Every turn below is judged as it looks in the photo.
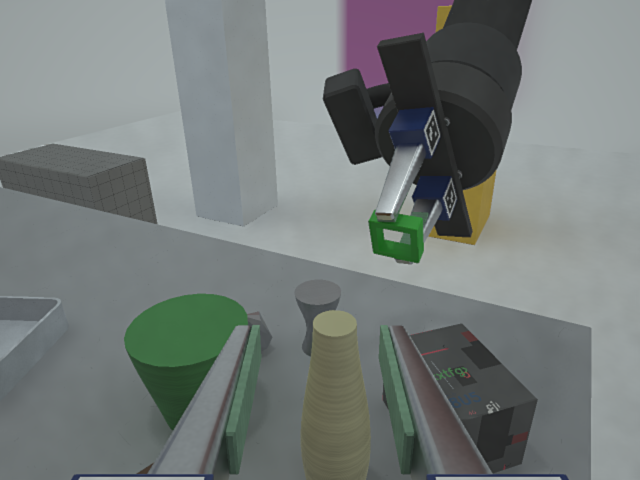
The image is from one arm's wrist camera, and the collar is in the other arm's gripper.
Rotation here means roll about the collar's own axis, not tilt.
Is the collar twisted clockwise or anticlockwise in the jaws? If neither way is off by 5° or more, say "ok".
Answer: clockwise
